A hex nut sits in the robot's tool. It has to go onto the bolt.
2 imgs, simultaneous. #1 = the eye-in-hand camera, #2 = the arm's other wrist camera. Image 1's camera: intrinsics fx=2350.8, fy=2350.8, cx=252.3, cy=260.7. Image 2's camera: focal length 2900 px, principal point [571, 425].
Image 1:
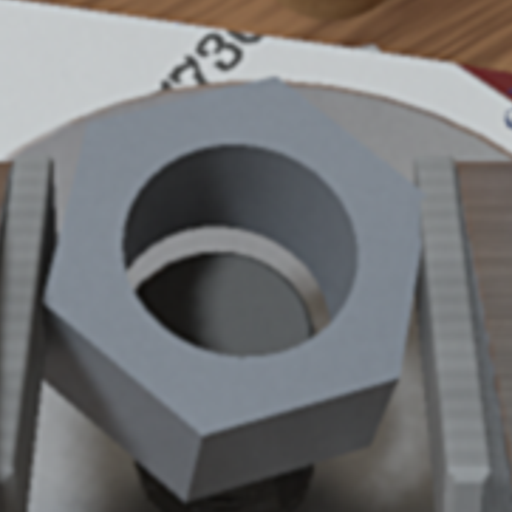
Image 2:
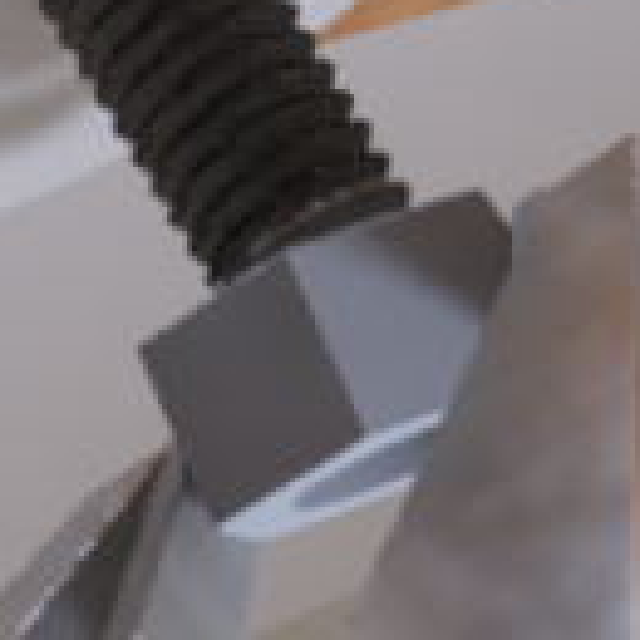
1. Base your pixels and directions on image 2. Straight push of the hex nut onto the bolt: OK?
Not yet. Swing the hex nut's rear end 7° to the right, pivoting on its leading end. Then guide it straight on.
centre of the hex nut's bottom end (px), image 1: [221, 326]
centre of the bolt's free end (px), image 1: [215, 336]
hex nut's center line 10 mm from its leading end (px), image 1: [240, 250]
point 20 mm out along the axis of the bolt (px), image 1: [203, 172]
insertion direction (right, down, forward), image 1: [0.02, 0.44, 0.90]
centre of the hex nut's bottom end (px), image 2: [326, 280]
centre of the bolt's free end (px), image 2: [318, 253]
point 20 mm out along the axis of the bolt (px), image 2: [517, 579]
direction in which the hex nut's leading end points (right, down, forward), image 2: [-0.41, -0.90, 0.13]
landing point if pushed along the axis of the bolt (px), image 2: [312, 257]
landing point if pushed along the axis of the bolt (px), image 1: [222, 336]

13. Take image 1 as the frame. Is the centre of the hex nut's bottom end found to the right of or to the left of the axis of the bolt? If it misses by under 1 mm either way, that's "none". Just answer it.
none
